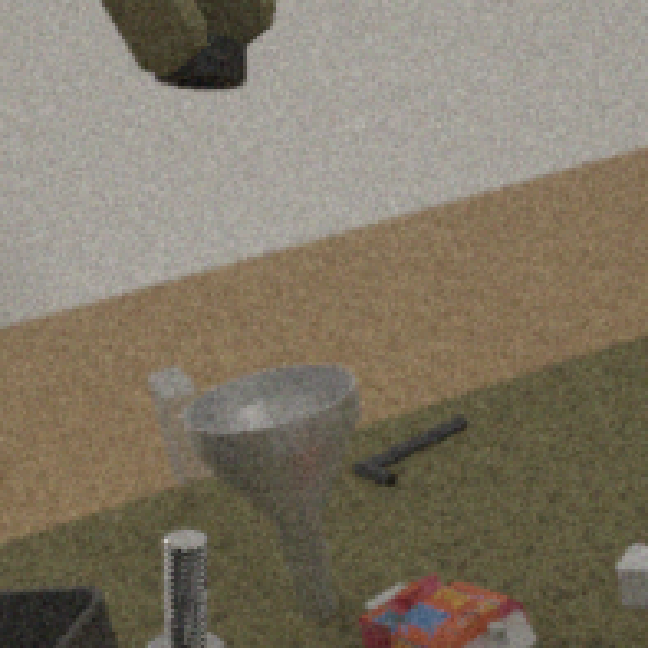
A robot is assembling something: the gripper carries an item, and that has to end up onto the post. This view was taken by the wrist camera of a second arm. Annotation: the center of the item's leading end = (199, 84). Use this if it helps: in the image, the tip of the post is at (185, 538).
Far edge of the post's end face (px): (185, 529)
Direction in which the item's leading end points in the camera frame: [-0.05, 1.00, 0.06]
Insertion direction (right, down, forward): [-0.03, 0.96, 0.27]
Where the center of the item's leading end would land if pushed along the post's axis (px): (198, 536)
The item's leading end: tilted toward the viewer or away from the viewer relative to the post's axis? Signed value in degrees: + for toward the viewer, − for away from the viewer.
12.2
